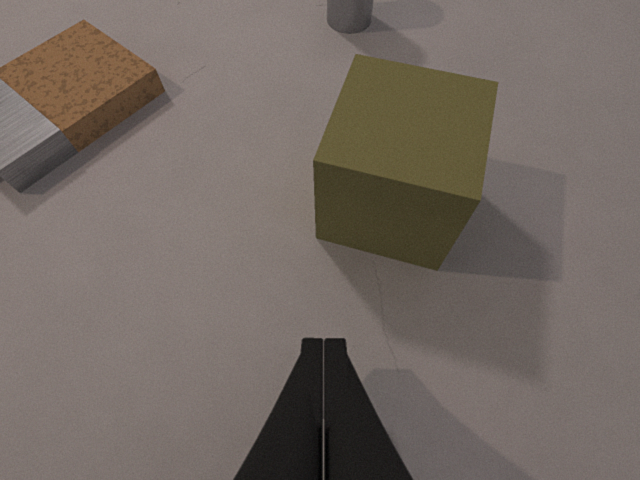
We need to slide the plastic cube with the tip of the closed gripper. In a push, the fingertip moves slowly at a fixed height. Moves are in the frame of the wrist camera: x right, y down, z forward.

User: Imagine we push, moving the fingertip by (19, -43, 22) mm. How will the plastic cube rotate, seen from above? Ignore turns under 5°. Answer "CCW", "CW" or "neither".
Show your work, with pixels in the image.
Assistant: The push goes from (323, 367) to (382, 210).
In the image, it goes mostly up.
The center of mass is at (398, 167). Projected to the push's height, it's at (396, 175).
The push's line passes through the center of mass.
Pushing up, through the center of mass, slides it with almost no turn.
Answer: neither

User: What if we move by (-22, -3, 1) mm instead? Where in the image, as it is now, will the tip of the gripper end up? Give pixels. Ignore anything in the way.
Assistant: (241, 357)

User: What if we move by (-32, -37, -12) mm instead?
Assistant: (186, 225)
